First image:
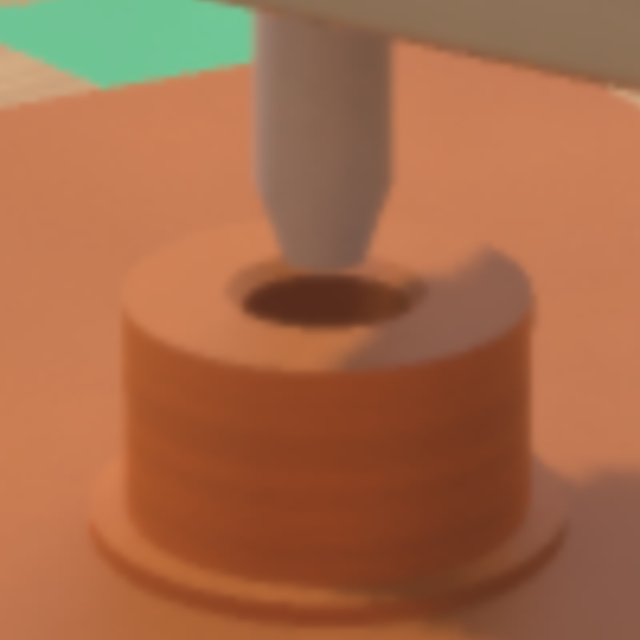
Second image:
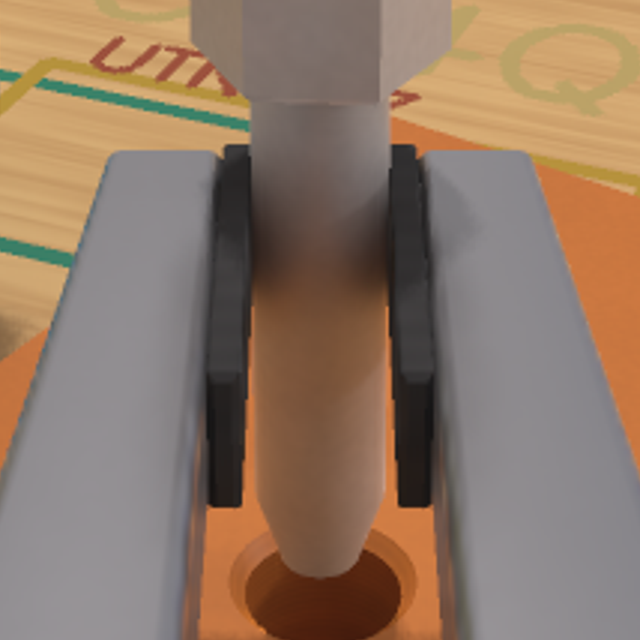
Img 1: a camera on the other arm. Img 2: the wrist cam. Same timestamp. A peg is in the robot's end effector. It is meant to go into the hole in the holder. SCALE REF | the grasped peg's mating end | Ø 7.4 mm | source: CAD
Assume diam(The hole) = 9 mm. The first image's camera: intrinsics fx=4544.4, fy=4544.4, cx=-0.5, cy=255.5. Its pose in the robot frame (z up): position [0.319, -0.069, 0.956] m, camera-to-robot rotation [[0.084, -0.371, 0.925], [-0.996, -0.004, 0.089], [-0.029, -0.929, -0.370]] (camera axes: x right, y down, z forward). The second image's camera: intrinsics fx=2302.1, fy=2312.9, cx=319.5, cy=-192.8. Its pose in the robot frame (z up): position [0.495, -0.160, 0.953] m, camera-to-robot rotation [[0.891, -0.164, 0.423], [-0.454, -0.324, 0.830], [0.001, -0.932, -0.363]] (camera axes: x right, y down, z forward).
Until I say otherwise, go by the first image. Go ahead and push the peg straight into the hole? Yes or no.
Yes. It's lined up and straight, so slide it straight in.
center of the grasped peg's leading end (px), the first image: (324, 255)
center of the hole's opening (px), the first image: (326, 290)
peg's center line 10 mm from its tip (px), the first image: (323, 78)
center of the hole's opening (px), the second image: (323, 580)
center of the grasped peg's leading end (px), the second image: (320, 551)
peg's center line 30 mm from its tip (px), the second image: (320, 81)
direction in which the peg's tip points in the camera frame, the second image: [0.00, 0.93, 0.36]
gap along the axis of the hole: 2 mm
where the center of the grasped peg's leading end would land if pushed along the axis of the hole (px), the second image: (319, 580)
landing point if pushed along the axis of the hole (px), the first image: (324, 291)
